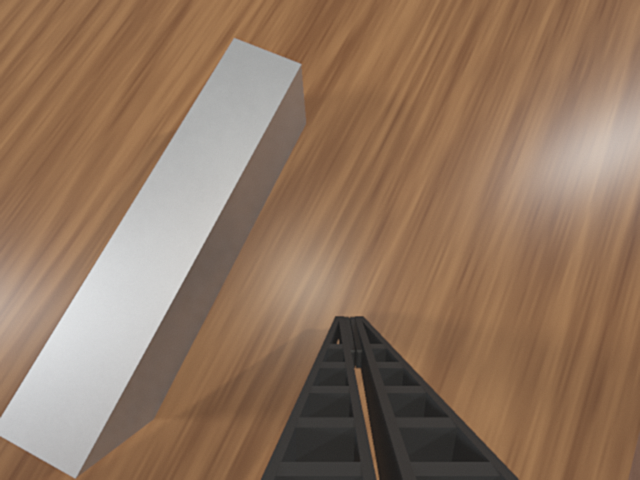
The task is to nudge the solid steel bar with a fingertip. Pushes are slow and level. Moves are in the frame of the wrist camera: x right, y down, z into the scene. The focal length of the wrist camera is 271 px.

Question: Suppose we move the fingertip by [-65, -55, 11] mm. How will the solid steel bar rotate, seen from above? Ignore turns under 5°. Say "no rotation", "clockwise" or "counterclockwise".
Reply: counterclockwise

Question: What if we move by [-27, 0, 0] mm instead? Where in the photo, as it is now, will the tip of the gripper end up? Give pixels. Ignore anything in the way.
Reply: [272, 323]

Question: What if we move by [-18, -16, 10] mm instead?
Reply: [299, 274]
